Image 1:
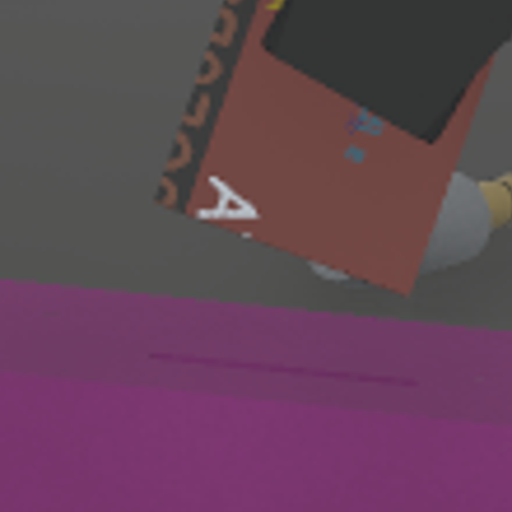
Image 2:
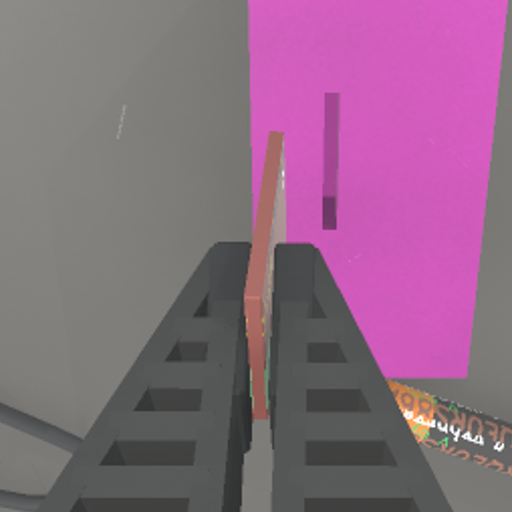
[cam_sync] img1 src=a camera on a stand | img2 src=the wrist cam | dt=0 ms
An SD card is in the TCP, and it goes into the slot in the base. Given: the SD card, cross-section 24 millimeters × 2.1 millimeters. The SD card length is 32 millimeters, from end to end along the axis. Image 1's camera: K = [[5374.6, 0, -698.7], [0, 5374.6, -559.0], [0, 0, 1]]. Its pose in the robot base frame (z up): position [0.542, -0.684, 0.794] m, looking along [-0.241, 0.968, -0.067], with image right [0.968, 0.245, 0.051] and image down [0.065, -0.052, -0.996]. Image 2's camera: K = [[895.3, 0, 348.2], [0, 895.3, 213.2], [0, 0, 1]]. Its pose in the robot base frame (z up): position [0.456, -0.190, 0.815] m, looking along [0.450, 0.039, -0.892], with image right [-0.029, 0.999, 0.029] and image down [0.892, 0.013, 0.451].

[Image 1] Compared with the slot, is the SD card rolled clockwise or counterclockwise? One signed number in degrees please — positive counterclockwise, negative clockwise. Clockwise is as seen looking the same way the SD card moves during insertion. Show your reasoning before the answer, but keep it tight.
Across its leading end, its midline runs from (154, 200) to (409, 295)
Matched to the slot, that would run from (154, 200) to (409, 295)
So it's rolled about 0°
Answer: 0

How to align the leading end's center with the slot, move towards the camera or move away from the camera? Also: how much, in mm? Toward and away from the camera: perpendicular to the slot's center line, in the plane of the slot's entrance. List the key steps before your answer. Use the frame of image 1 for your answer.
Image 1: leading end at (281, 247), slot at (283, 369)
Image 2: leading end at (278, 194), slot at (330, 163)
Let g be the gap along the axis, d the offset away from image 1's camera, and s the offset to the right in image 1
s ≈ -0.9 mm
In image 1 it looks 10.8 mm out along the axis: 0.97 g + 0.22 d = 10.8
In image 2 it looks -8.0 mm across the axis (right is positive): 1.0 d + 0.01 s = -8.0
Solving: g = 12.9 mm, d = -8.0 mm
Answer: away, 8.0 mm

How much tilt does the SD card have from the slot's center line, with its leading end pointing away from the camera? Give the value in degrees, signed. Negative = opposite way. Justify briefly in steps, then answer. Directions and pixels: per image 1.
If it were straight, the SD card would be seen about 78° from end-on
It's seen about 75° from end-on
Its rear end leans 78 - 75 = 3° towards the camera, so its leading end points away from the camera
Answer: 3

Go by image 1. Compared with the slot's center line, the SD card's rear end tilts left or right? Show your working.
Leading end at (281, 247)
10 mm back along its center line: (317, 146)
If it were straight, that would be at (288, 138)
The difference has a component of 29.4 px right
At about 11.29 px/mm, that's 29.4 / 11.29 = 2.6 mm
Its rear end leans asin(2.6 / 10) = 15° that way, so its leading end points left
Answer: right

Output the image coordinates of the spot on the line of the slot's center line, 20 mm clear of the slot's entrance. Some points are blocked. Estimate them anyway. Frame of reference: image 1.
(296, 155)

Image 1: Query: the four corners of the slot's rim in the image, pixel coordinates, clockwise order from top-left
(151, 352), (418, 380), (417, 386), (148, 358)

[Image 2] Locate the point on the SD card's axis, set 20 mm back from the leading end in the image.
(266, 292)

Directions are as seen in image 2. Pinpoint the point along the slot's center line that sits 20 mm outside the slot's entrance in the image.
(332, 219)

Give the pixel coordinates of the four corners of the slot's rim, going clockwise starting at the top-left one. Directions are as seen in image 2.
(324, 92), (340, 93), (336, 229), (322, 229)

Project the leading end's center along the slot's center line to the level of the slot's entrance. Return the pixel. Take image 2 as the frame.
(281, 160)

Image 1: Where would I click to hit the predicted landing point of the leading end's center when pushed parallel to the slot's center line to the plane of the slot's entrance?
(272, 388)

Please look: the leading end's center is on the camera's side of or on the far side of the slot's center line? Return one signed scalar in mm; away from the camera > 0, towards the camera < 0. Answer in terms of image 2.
-0.3

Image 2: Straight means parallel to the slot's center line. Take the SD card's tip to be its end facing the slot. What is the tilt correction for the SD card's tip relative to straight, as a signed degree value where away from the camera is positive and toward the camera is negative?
+15°

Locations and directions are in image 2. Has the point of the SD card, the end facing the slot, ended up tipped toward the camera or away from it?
Toward the camera

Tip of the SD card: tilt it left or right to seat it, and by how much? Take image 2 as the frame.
Left by 2°

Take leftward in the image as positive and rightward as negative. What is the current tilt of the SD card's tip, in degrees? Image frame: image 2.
-2°
